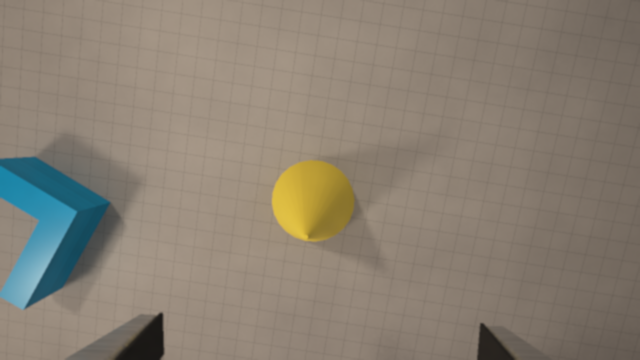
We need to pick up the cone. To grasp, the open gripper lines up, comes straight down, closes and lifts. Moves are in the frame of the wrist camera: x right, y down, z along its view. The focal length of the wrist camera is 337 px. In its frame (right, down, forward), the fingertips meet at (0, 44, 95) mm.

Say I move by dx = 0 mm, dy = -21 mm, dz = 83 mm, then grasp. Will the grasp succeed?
Yes

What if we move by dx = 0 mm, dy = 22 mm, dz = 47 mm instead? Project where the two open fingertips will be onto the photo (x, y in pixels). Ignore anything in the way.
(215, 335) and (425, 342)

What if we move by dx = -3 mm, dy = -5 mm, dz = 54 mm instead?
(213, 266) and (413, 272)

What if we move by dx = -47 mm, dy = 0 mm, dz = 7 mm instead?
(20, 322) and (310, 332)

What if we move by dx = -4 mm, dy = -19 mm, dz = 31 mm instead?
(192, 243) and (428, 251)

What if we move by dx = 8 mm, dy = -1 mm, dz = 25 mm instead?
(217, 299) and (467, 307)

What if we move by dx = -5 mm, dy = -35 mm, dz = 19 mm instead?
(176, 205) and (436, 212)

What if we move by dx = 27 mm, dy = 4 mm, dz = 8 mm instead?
(264, 336) and (556, 346)

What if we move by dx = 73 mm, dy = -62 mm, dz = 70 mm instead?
(379, 141) and (561, 146)
